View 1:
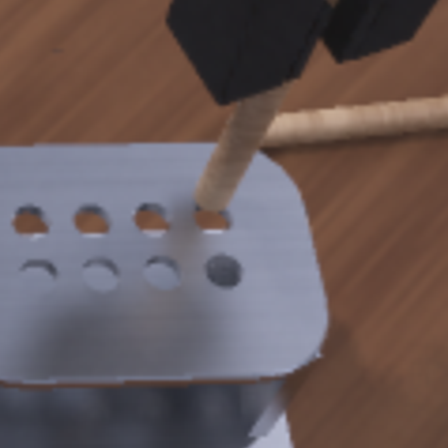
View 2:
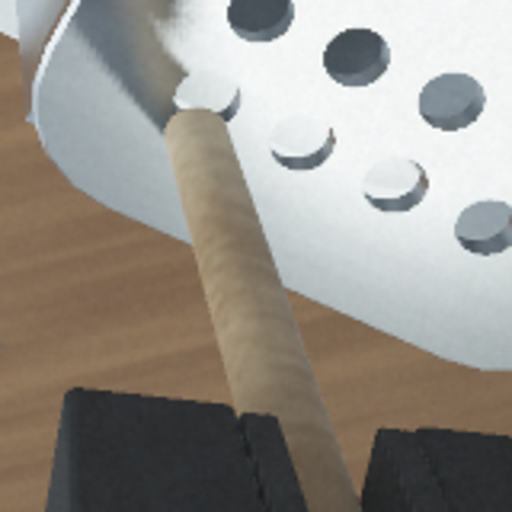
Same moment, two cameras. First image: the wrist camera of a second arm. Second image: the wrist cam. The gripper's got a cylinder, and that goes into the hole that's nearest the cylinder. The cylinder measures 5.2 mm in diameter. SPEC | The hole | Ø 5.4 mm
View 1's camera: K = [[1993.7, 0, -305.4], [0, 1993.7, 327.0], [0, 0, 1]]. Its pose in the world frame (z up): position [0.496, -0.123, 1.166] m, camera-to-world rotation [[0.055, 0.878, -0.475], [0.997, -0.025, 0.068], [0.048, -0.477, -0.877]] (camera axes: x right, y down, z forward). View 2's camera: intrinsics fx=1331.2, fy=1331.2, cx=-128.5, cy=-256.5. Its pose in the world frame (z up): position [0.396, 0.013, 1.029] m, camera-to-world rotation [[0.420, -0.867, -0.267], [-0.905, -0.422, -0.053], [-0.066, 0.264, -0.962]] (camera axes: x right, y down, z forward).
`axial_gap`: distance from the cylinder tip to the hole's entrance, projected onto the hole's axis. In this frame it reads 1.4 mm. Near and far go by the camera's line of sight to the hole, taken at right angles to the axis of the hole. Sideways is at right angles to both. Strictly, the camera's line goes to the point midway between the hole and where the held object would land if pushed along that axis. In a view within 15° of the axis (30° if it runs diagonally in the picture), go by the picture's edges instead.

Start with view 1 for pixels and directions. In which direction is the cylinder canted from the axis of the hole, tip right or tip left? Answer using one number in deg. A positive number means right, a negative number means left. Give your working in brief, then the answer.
Tip at [211, 196]
20 mm back along its center line: [253, 115]
If it were straight, that would be at [253, 115]
The difference has a component of 0.0 px right
At about 7.69 px/mm, that's 0.0 / 7.69 = 0.0 mm
Its back end leans asin(0.0 / 20) = 0° that way
Final answer: 0

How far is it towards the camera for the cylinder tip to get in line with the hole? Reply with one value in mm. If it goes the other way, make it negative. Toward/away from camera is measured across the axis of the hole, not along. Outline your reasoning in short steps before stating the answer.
View 1: tip at [211, 196], hole at [213, 217]
View 2: tip at [196, 135], hole at [208, 99]
Let g be the gap along the axis, d the offset away from view 1's camera, and s the offset to the right in view 1
s ≈ -1.5 mm
In view 1 it looks 2.6 mm out along the axis: 0.59 g + 0.81 d = 2.6
In view 2 it looks -1.8 mm across the axis (right is positive): -0.98 d - 0.21 s = -1.8
Solving: g = 1.4 mm, d = 2.2 mm
Final answer: 2.2

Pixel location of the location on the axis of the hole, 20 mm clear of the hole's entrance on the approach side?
[254, 138]

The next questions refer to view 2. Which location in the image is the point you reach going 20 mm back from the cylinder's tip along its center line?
[246, 297]

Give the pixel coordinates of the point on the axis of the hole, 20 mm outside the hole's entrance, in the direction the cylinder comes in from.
[260, 252]

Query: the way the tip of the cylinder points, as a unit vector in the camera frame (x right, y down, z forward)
[0.07, -0.26, 0.96]

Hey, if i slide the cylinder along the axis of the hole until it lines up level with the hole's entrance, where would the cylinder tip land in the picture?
[193, 125]

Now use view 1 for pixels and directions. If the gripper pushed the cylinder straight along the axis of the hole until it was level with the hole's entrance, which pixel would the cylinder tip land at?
[209, 201]
